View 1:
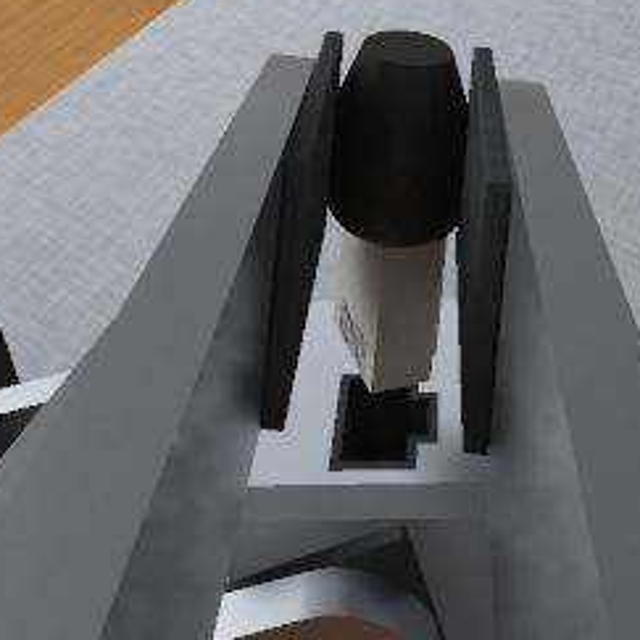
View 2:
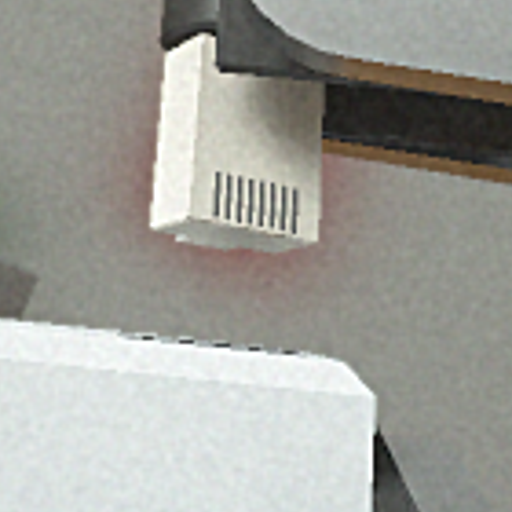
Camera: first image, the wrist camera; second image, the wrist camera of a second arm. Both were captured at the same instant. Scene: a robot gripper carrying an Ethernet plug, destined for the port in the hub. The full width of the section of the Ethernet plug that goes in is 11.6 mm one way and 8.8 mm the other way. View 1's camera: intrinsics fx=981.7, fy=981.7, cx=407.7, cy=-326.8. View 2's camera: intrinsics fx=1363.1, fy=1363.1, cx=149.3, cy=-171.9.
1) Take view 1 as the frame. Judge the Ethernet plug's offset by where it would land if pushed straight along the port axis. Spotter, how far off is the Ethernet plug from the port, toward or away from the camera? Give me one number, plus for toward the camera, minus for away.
+1.4 mm
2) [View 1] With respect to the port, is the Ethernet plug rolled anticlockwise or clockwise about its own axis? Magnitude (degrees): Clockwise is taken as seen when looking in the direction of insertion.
anticlockwise, 25 deg
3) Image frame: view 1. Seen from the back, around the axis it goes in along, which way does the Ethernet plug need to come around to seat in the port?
Clockwise
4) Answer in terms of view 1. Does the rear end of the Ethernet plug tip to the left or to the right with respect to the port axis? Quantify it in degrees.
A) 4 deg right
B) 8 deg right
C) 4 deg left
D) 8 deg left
B
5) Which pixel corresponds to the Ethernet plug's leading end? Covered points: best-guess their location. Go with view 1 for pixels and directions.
(379, 351)
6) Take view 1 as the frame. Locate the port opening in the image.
(376, 418)
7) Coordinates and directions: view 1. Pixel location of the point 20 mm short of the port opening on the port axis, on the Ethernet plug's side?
(369, 232)
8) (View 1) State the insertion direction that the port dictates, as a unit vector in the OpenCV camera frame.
[0.04, 1.00, -0.01]
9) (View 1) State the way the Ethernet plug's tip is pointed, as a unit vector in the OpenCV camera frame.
[-0.09, 1.00, -0.01]
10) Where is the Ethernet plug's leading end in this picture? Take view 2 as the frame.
(233, 237)
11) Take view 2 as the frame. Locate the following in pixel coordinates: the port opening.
(208, 344)
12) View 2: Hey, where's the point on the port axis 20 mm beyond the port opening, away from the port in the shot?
(228, 84)
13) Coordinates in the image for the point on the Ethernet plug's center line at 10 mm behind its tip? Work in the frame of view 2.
(241, 114)
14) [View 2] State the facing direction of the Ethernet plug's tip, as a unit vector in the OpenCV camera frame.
[-0.09, 0.89, -0.45]
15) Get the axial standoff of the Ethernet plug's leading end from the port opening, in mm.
8.1 mm
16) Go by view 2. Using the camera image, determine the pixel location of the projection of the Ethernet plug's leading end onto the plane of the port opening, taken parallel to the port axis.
(225, 346)
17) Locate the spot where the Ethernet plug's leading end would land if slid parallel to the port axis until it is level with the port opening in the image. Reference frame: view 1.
(382, 428)
